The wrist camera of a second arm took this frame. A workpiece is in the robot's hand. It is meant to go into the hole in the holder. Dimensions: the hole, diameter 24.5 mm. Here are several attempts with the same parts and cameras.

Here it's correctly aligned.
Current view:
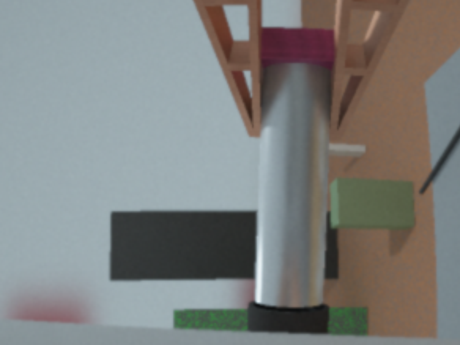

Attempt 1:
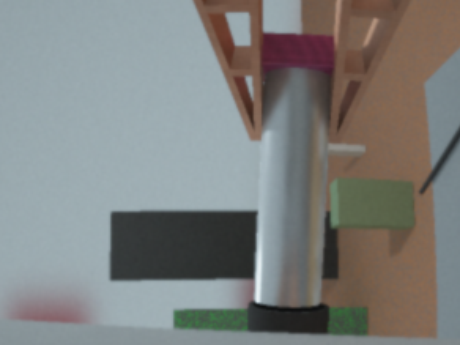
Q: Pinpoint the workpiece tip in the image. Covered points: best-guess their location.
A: (287, 300)
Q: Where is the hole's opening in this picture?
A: (288, 305)
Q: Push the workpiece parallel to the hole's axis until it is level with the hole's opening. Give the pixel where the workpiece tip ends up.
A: (287, 303)

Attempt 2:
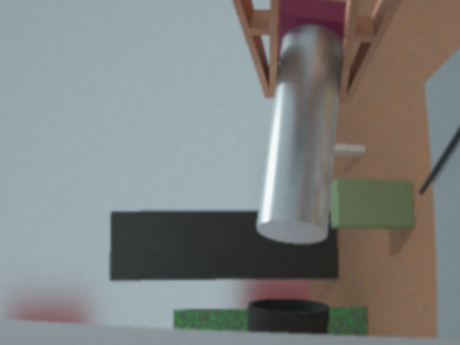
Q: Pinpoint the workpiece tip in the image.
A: (291, 232)
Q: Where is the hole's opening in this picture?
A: (288, 305)
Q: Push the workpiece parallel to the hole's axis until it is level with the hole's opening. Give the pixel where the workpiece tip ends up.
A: (288, 308)

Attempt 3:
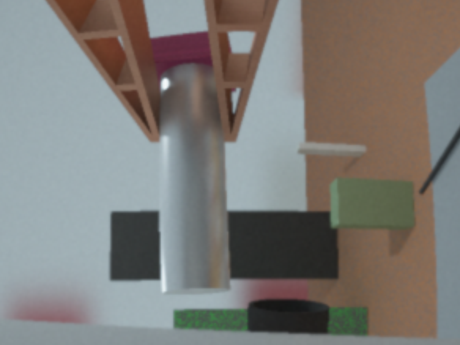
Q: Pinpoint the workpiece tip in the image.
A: (196, 291)
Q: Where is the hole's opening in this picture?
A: (288, 305)
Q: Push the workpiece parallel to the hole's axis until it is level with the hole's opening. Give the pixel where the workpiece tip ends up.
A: (196, 304)

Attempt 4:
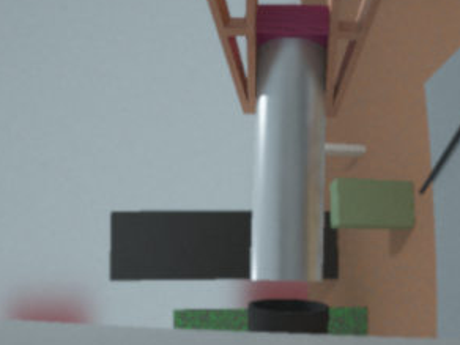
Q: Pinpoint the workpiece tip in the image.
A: (286, 280)
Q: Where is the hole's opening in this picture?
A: (288, 305)
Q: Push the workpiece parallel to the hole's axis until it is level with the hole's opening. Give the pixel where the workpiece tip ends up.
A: (285, 310)

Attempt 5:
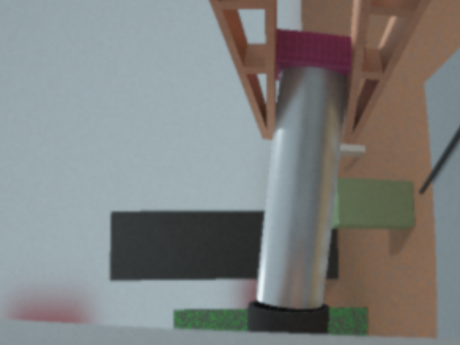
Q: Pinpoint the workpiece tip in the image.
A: (289, 300)
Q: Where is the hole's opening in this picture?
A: (288, 305)
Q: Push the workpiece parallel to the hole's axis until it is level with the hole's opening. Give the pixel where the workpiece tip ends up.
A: (289, 303)

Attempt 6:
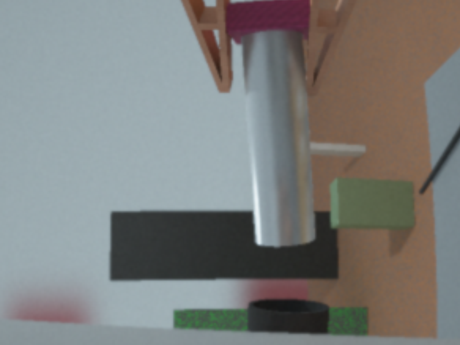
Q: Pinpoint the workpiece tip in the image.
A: (285, 239)
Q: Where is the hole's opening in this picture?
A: (288, 305)
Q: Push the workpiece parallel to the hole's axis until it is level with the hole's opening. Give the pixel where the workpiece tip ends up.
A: (283, 292)

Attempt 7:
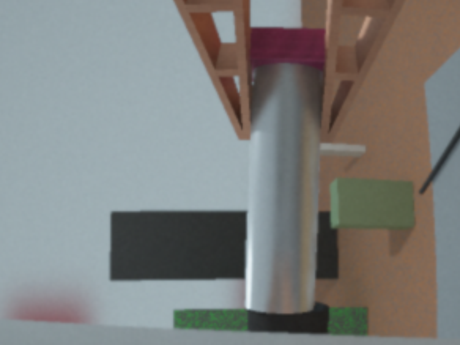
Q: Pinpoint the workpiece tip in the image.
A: (279, 306)
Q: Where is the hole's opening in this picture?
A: (288, 305)
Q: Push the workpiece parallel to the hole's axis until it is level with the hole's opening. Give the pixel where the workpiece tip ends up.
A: (279, 306)
